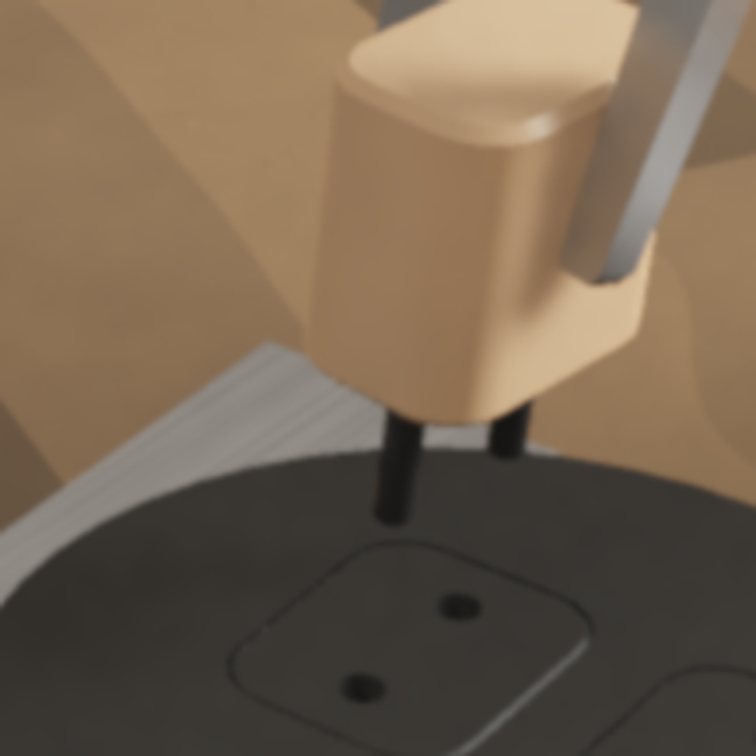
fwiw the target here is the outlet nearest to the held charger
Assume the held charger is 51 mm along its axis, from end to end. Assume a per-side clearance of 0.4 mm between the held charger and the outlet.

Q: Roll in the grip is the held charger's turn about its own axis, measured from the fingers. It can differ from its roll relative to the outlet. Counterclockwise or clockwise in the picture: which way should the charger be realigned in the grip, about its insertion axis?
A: clockwise
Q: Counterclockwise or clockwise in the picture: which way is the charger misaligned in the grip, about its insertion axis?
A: counterclockwise
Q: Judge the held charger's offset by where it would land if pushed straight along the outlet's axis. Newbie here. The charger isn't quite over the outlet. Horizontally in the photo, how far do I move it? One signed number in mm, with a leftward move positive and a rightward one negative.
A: +2.3 mm
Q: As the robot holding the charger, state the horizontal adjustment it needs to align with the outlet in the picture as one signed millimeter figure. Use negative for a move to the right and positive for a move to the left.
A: +2.3 mm
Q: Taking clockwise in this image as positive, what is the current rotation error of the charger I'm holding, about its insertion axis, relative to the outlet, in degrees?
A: +7°
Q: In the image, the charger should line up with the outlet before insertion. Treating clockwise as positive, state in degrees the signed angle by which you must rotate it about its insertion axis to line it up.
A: -7°
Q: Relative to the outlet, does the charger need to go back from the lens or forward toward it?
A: Forward toward the lens, 10.6 mm.
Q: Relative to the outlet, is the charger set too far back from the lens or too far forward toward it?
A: Too far back from the lens, 10.6 mm.
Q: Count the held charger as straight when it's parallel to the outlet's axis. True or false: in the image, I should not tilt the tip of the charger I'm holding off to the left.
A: True
